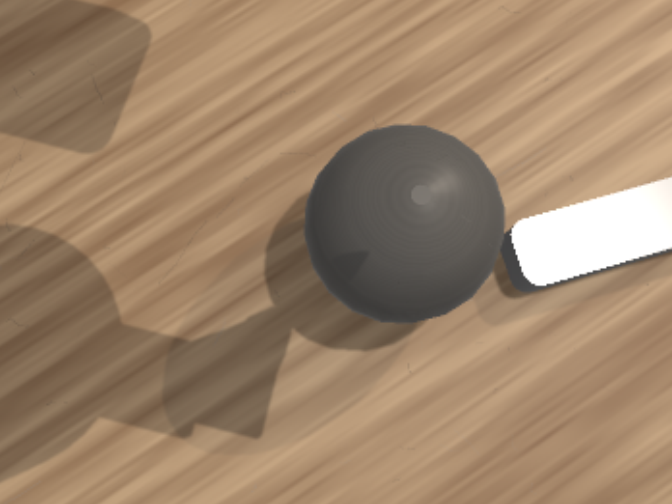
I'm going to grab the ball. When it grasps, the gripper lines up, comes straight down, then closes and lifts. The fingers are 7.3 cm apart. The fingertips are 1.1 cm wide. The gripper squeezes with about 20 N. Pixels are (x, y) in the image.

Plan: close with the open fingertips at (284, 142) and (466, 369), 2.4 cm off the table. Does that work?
Yes.
